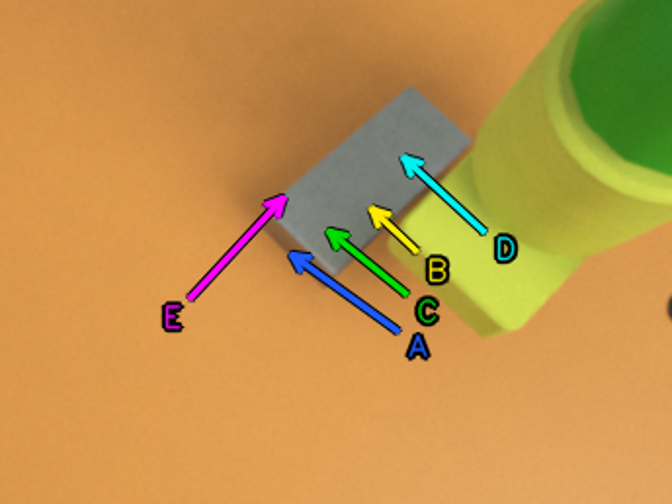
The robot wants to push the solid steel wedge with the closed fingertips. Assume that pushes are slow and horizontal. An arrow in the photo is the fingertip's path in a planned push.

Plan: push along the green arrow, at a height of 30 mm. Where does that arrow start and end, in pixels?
From [405, 293] to [329, 231]

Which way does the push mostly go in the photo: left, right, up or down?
left

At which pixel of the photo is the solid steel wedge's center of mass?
[350, 199]

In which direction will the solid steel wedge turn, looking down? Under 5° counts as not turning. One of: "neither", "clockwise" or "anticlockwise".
clockwise
